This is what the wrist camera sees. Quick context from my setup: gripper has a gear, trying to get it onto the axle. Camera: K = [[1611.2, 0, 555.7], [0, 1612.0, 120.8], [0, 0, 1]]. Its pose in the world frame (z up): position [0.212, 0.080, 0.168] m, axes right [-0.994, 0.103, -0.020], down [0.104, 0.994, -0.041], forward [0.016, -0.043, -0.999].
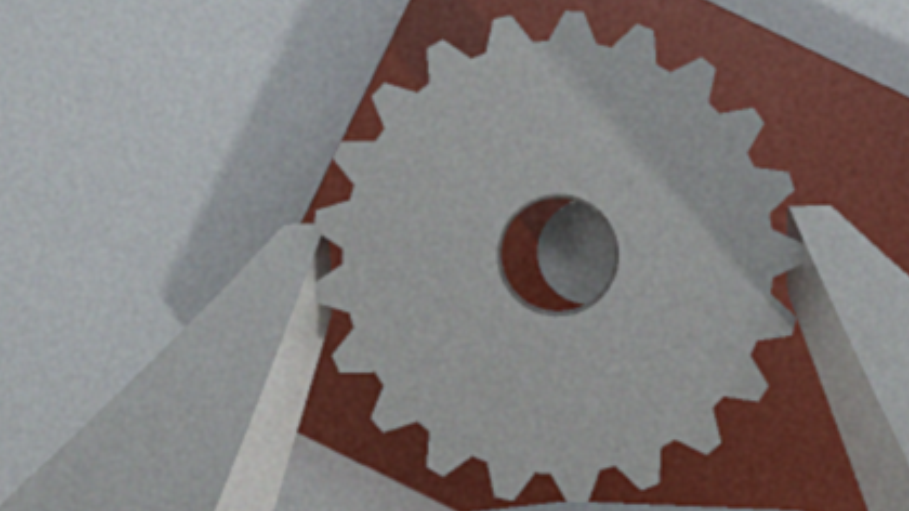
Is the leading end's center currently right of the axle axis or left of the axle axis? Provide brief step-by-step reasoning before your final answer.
Leading end at [557, 254], axle at [589, 251]
Gap along the axis ≈ 7.4 mm
Pushed straight on, it lands at [559, 250]
Its miss has a component of 29.9 px left
Scale that way ≈ 12.15 px/mm
Offset = 29.9 / 12.15 = 2.5 mm
Answer: Left
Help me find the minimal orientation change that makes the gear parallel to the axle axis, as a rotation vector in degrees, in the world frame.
[-2, 1, 0]
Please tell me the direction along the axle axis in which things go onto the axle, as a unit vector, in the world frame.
[0.00, 0.00, -1.00]
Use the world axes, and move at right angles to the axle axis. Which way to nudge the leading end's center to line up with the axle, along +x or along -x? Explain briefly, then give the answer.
Move right ≈ 2.5 mm, along [-0.99, 0.10, 0.00]
Move down in the image ≈ 0.1 mm, along [0.10, 0.99, 0.00]
x: 2.5 × -0.99 + 0.1 × 0.1 = -2.5 mm
Answer: -x
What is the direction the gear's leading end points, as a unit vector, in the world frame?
[0.02, 0.04, -1.00]
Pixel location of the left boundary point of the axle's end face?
[537, 251]
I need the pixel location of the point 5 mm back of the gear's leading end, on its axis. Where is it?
[557, 254]
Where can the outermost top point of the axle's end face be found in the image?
[589, 200]
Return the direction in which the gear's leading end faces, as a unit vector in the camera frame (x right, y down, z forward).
[0.00, 0.08, 1.00]
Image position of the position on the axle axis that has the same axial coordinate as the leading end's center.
[589, 255]
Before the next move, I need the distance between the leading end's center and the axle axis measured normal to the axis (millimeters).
2.5 mm
